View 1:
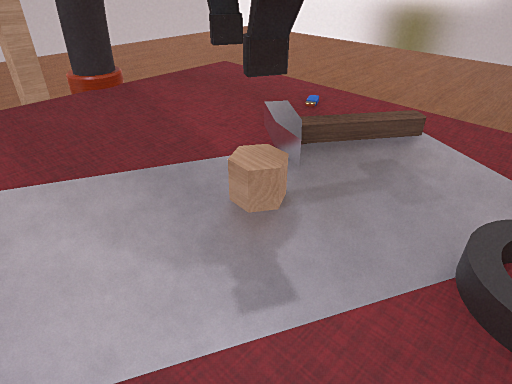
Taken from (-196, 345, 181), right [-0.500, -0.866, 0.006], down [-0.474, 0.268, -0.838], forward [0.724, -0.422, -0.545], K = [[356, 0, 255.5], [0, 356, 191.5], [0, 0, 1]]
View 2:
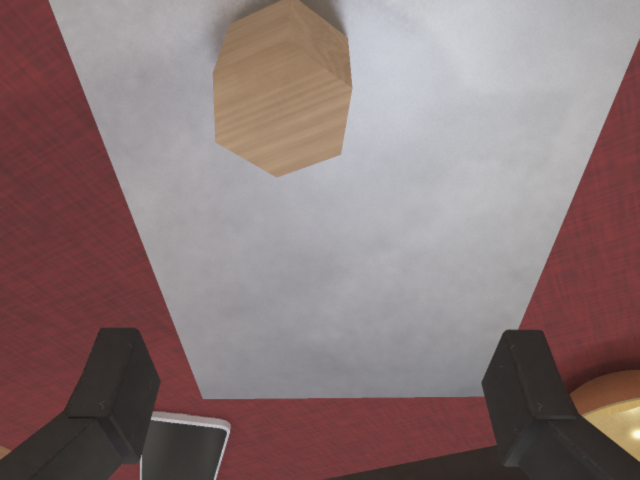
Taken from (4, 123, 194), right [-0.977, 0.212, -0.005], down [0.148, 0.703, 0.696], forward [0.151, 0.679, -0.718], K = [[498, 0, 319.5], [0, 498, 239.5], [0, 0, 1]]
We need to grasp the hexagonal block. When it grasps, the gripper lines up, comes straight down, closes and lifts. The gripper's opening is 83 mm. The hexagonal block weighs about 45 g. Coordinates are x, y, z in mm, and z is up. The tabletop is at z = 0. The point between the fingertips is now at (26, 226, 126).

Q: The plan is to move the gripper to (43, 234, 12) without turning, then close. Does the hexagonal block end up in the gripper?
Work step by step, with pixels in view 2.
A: Open fingertips: (189, 139) and (384, 140)
Their height above the table: 12 mm
Way in: clear.
The fingers overlap it by 29 mm from their tips.
They meet a corner or a slope.
That's too steep for friction to hold.
Answer: No

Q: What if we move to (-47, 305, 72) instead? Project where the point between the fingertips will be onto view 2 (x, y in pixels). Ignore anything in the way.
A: (536, 325)

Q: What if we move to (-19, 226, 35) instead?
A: (443, 124)

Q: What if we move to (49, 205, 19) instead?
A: (249, 86)

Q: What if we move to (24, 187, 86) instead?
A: (296, 128)
